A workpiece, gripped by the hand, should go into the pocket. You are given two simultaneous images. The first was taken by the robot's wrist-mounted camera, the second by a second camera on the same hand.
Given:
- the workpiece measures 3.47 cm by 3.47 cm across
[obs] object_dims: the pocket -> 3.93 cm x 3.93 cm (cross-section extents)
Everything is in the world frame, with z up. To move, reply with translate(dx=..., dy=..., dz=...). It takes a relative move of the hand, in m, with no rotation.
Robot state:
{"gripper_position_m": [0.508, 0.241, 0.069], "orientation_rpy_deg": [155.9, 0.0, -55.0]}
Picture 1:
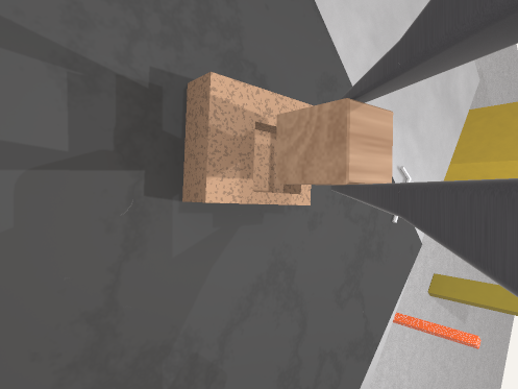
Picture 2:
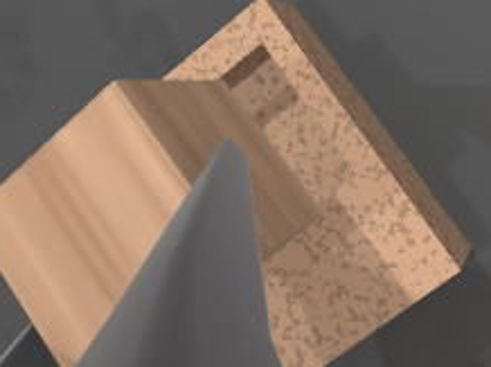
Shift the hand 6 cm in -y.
translate(dx=0.000, dy=-0.060, dz=0.000)
